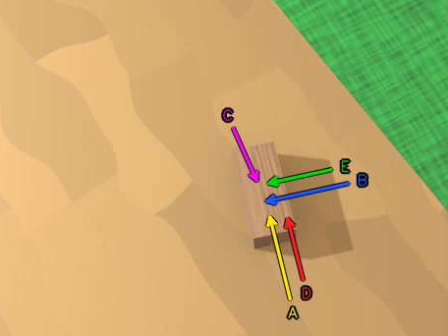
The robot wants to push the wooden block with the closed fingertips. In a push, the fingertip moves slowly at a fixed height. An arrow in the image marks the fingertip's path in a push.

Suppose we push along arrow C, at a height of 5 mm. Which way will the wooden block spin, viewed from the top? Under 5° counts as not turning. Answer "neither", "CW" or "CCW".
neither

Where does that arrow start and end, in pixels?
From (233, 128) to (256, 180)
